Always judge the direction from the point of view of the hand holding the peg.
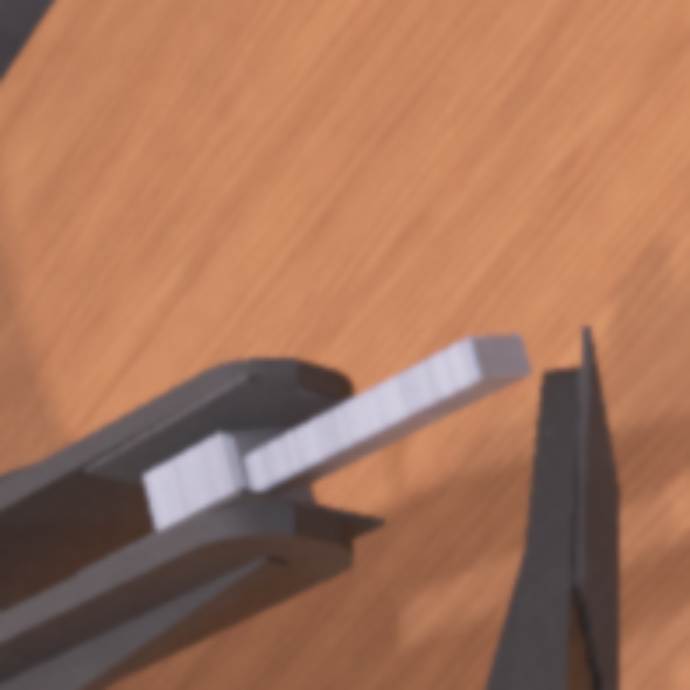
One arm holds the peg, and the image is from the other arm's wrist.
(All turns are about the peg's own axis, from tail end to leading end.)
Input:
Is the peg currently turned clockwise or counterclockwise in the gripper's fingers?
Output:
clockwise
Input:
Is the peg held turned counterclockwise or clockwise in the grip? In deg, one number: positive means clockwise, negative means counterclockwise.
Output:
18
